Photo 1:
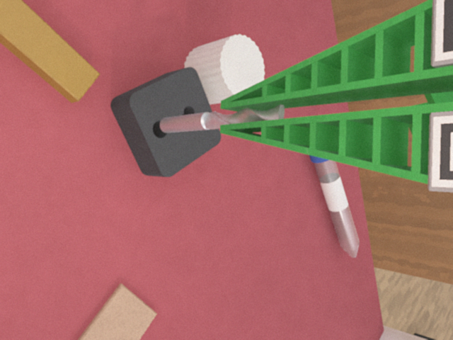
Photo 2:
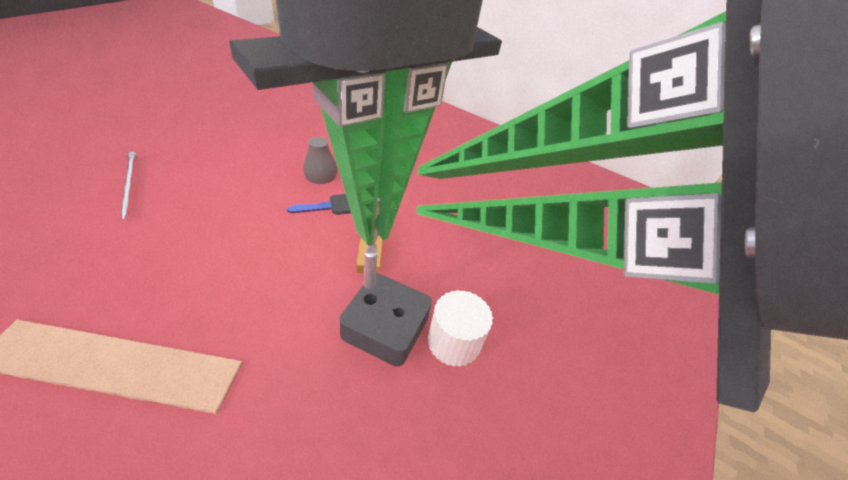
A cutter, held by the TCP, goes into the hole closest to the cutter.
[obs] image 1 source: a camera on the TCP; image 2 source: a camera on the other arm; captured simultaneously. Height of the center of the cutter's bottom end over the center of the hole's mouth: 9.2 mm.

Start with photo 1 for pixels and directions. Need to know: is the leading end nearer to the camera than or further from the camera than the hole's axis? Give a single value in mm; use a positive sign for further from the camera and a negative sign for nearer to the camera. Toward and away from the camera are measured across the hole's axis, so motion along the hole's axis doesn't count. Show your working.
Photo 1: leading end at [165, 125], hole at [160, 129]
Photo 2: leading end at [369, 285], hole at [370, 299]
Let g be the gap along the axis, d the offset away from photo 1's camera, and s the offset downward in photo 1
s ≈ -1.6 mm
In photo 1 it looks 2.4 mm out along the axis: 0.56 g + 0.83 d + 0.01 s = 2.4
In photo 2 it looks 8.2 mm out along the axis: 0.59 g - 0.61 d - 0.53 s = 8.2
Solving: g = 9.1 mm, d = -3.2 mm
Final answer: -3.2
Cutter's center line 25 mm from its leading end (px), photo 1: [201, 121]
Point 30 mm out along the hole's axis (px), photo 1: [200, 125]
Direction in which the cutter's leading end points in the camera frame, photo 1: [-0.69, -0.02, 0.72]
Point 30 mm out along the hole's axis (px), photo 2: [371, 266]
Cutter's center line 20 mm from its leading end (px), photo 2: [370, 263]
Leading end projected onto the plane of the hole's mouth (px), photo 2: [369, 294]
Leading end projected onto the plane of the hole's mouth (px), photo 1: [154, 126]
